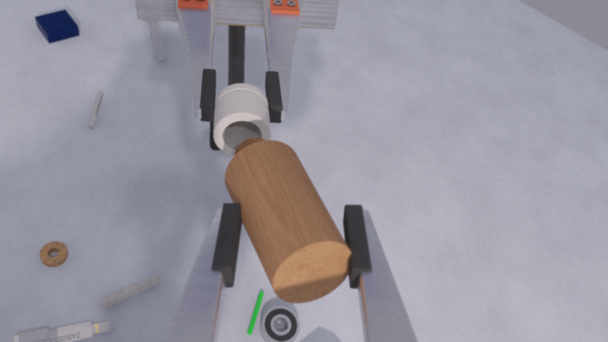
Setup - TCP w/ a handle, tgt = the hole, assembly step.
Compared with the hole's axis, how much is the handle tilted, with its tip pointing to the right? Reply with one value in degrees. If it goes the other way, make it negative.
-14.2
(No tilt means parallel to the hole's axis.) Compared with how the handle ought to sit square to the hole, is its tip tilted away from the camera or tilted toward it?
Away from the camera
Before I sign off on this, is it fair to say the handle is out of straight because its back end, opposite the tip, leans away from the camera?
No
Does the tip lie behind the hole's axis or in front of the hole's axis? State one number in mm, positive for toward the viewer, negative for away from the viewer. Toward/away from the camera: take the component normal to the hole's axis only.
-2
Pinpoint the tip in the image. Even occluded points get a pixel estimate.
(252, 152)
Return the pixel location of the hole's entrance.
(242, 136)
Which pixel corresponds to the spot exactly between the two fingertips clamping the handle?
(292, 213)
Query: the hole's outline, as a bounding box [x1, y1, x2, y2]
[222, 120, 261, 150]
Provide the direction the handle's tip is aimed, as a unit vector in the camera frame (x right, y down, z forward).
[-0.35, -0.57, 0.74]
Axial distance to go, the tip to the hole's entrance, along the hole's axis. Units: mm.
8 mm
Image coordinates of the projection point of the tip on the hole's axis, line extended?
(242, 149)
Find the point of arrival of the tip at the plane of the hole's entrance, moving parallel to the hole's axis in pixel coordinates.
(251, 139)
